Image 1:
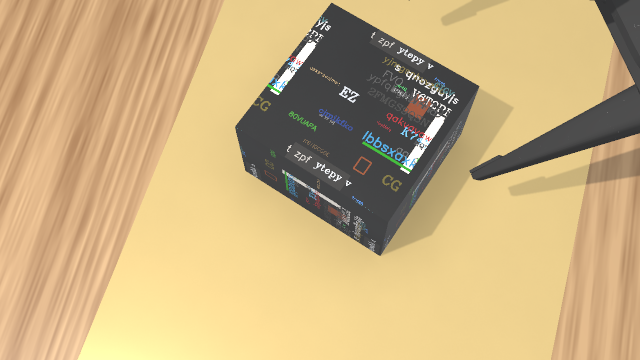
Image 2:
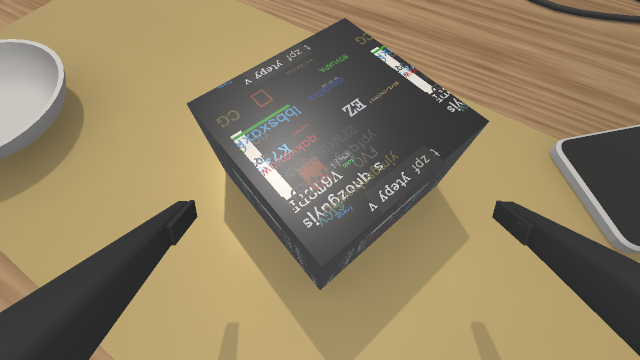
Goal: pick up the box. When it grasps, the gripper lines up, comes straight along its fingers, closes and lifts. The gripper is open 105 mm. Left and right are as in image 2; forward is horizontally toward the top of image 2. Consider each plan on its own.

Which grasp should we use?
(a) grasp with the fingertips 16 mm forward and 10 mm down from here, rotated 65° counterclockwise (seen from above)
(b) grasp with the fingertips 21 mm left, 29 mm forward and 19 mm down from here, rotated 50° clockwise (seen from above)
(b)

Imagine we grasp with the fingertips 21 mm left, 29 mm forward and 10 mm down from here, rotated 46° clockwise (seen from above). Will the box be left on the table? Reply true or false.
false

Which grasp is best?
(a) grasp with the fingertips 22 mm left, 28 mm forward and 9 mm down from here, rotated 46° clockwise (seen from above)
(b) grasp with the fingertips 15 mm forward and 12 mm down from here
(a)
